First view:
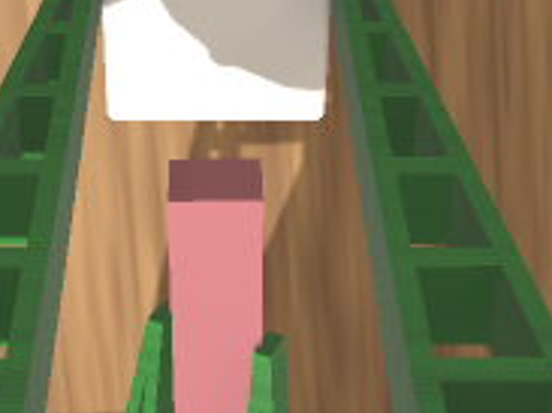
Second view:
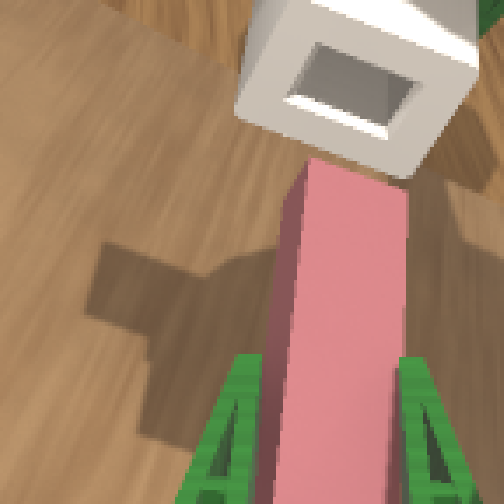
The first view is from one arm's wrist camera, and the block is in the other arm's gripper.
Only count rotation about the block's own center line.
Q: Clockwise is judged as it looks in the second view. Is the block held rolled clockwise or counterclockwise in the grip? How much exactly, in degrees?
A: clockwise, 23°
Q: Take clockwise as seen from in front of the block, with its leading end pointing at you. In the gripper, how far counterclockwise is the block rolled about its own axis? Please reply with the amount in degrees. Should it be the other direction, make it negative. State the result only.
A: 23
